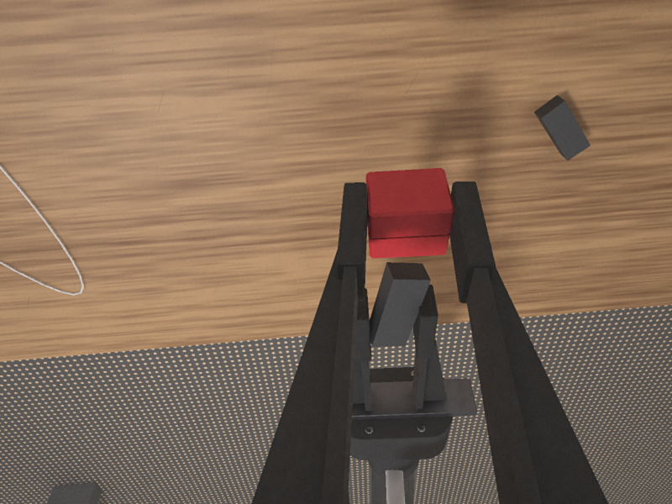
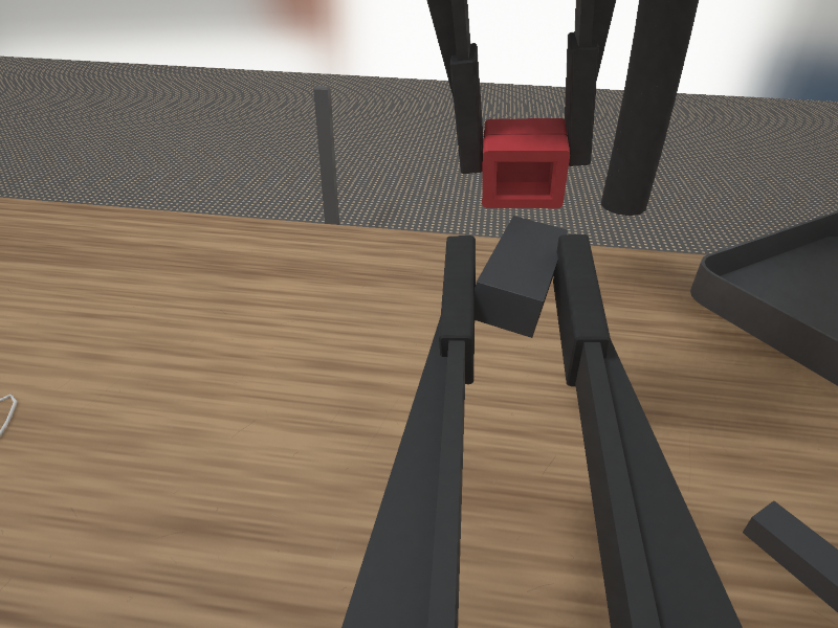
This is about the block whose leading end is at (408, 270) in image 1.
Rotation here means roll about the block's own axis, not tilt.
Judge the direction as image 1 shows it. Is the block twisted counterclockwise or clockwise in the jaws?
Counterclockwise
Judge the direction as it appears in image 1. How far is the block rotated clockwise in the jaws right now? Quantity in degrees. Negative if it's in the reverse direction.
-10.4
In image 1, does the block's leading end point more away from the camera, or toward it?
Toward
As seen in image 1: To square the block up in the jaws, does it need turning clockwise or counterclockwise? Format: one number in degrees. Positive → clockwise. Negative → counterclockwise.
10.4
